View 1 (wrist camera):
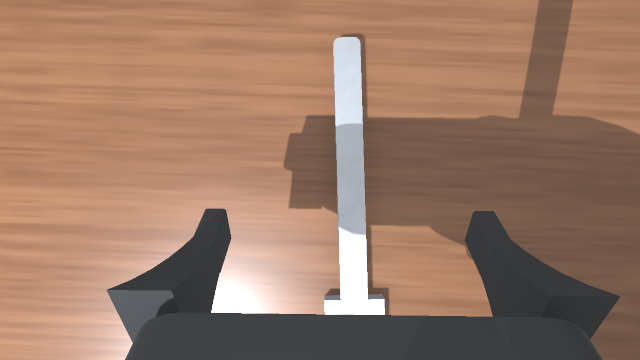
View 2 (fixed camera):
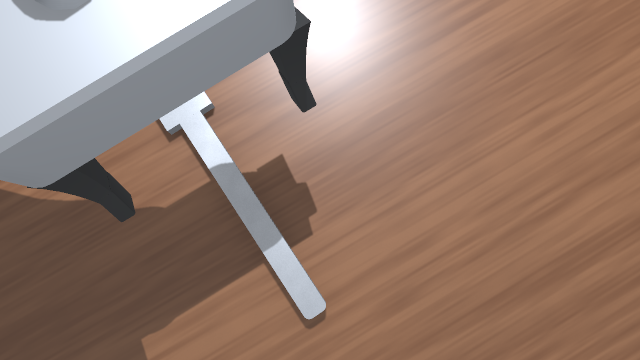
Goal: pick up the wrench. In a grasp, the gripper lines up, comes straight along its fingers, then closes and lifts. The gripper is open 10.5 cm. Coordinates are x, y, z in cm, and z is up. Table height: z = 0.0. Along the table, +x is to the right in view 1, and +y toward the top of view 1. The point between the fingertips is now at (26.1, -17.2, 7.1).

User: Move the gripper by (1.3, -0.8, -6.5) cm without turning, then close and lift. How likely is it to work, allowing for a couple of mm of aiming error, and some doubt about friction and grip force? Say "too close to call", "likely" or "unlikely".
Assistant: likely

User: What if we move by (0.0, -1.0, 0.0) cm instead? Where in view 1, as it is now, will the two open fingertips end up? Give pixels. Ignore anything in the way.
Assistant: (229, 246) and (468, 248)
